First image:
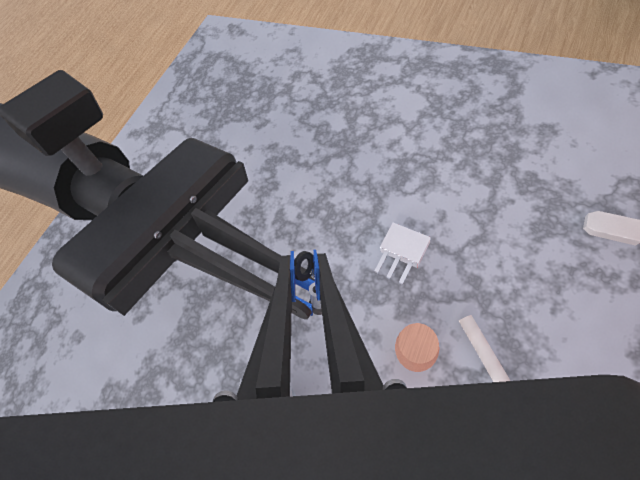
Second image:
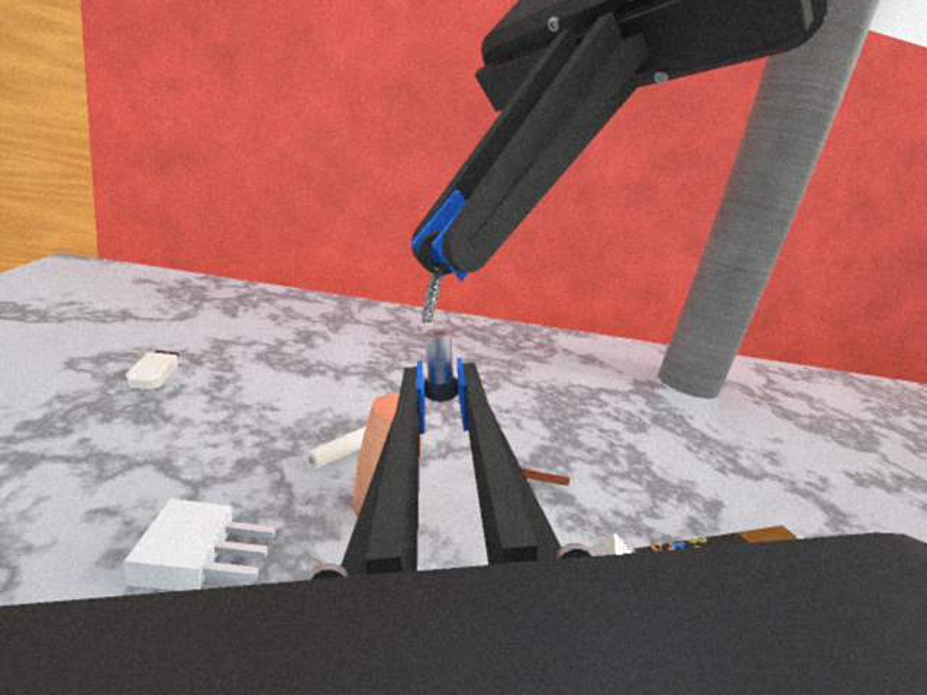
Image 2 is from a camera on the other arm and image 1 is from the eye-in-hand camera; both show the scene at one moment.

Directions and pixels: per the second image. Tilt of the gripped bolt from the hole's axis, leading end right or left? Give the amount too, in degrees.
14° left
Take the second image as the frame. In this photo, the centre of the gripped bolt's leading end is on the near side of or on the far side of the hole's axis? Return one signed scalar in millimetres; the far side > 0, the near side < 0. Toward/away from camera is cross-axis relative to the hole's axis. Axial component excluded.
6.2
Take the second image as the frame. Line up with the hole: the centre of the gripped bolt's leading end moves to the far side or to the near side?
near side
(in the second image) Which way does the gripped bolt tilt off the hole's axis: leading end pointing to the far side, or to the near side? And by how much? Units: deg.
21° to the far side
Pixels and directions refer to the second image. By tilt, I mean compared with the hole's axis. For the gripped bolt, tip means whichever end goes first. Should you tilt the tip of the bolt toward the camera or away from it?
toward
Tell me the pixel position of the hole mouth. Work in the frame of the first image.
(316, 289)
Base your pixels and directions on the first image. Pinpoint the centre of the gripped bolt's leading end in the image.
(329, 286)
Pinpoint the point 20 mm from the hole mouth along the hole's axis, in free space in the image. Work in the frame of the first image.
(314, 272)
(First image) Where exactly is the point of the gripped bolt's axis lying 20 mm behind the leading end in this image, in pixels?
(312, 272)
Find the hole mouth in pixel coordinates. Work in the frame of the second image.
(437, 333)
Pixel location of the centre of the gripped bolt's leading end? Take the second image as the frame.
(426, 321)
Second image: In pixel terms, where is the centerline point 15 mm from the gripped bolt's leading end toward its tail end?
(434, 286)
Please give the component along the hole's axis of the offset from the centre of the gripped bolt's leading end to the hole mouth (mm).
2.6
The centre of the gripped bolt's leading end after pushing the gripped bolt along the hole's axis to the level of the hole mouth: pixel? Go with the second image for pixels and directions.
(426, 328)
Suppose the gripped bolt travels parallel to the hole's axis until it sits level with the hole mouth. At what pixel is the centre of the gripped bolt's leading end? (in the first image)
(329, 288)
